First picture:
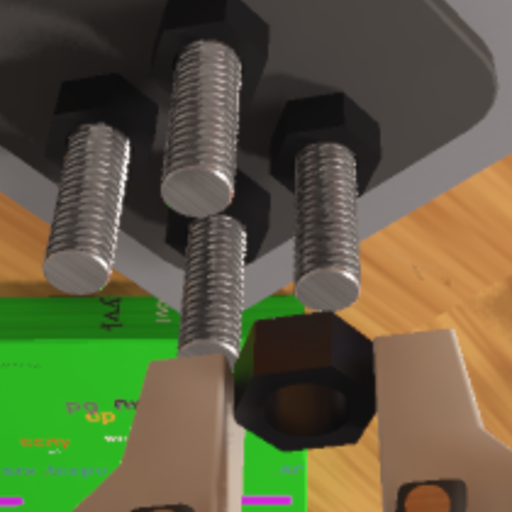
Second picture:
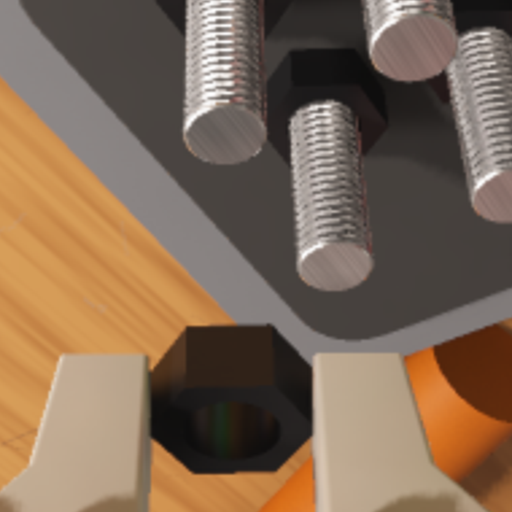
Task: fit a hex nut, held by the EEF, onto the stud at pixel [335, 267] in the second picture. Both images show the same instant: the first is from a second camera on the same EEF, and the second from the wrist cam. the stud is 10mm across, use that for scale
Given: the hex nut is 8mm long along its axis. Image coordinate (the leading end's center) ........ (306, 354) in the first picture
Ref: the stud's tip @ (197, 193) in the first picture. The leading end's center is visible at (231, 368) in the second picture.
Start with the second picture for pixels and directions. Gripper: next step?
Shift the hex nut 13 mm right and 9 mm away from the camera. Then push it straight on.
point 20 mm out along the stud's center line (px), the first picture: (186, 308)
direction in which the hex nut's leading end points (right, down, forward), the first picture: [0.00, -0.70, 0.72]
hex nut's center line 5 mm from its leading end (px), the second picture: (231, 405)
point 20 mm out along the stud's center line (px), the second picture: (345, 394)
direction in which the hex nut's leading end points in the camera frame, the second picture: [0.00, -0.70, 0.72]
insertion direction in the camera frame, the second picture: [0.00, -0.70, 0.72]
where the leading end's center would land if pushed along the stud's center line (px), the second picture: (231, 224)
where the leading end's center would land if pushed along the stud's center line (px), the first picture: (305, 223)
